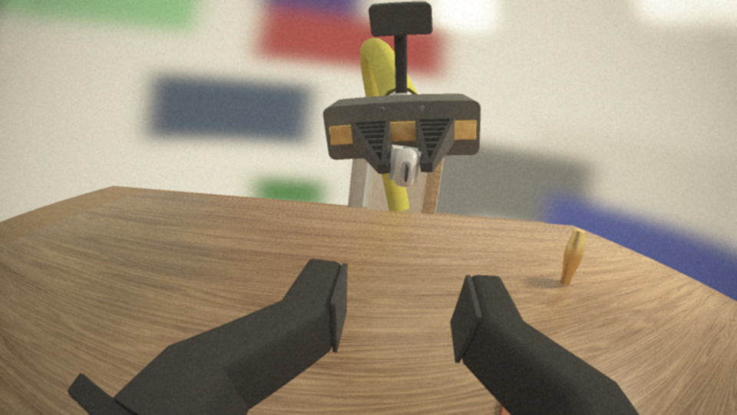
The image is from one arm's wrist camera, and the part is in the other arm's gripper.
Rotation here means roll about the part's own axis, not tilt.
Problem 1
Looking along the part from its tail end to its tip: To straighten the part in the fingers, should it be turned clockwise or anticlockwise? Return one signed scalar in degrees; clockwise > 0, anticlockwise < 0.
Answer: 10.0

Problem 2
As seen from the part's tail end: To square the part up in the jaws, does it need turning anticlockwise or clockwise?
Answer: Clockwise

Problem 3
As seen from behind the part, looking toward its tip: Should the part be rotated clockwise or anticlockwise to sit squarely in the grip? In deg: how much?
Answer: Clockwise, 10.0°

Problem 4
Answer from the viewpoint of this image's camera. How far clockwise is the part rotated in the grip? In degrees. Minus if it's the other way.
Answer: 10.0

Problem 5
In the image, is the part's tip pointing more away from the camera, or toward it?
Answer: Toward
